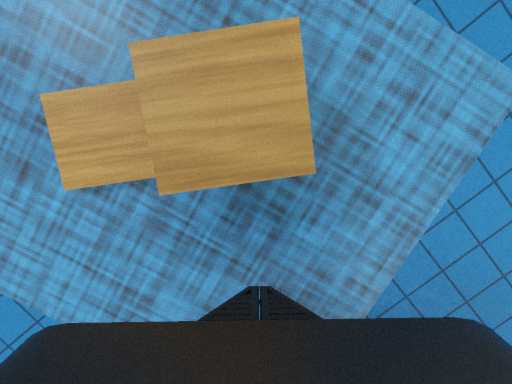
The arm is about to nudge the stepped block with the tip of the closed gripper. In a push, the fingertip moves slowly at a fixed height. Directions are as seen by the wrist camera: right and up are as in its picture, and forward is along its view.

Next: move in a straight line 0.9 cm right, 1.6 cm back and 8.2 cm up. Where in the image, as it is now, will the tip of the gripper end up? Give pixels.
(280, 102)

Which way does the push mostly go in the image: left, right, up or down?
up

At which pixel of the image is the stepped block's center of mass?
(212, 118)

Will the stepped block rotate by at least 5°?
Yes

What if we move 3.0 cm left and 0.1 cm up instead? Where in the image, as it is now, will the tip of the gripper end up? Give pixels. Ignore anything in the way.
(193, 290)

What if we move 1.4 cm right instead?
(289, 292)

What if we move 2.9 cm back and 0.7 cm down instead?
(260, 334)

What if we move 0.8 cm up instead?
(259, 274)
